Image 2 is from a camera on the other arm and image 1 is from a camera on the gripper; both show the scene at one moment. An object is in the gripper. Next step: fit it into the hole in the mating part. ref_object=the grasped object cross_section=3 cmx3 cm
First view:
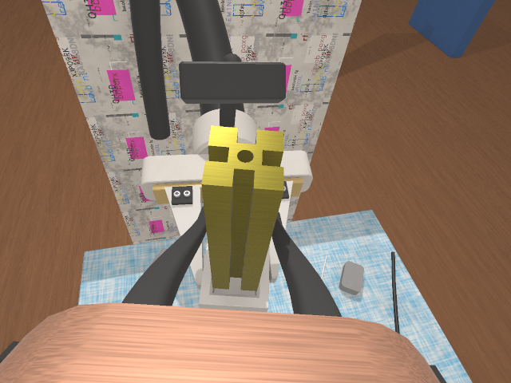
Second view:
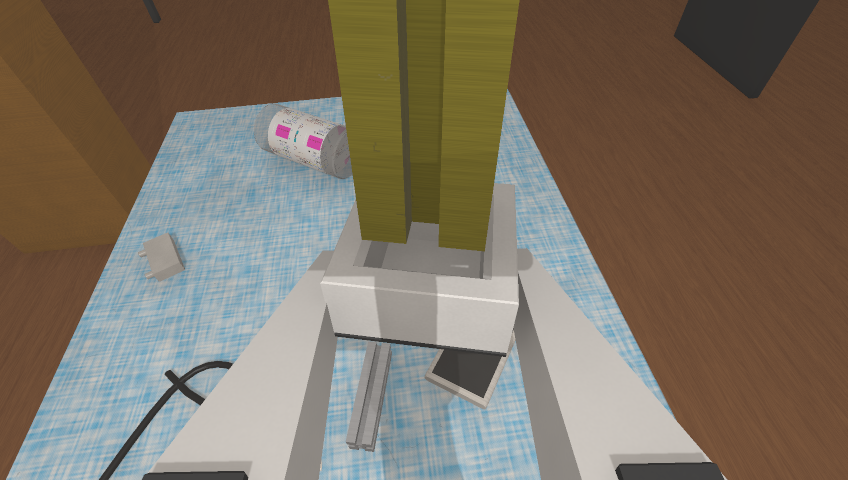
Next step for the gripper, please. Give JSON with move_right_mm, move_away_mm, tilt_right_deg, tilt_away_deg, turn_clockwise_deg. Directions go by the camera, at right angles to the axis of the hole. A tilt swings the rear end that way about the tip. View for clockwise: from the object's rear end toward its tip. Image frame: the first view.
{"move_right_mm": 0.0, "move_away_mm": 0.0, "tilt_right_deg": 0, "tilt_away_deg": 0, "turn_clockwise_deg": 0}
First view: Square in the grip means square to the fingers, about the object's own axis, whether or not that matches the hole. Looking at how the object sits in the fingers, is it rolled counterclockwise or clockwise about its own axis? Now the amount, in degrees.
0°
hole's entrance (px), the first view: [236, 271]
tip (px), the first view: [236, 268]
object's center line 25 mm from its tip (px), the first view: [237, 254]
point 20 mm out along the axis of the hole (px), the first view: [237, 261]
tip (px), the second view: [430, 207]
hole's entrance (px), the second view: [429, 226]
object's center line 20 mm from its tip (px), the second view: [430, 140]
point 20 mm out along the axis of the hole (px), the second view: [430, 165]
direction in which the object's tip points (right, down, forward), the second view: [0.00, 0.73, 0.68]
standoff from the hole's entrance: 7.0 mm
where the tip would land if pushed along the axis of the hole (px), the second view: [429, 226]
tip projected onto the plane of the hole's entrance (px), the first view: [236, 271]
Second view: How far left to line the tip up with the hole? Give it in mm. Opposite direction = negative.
0.0
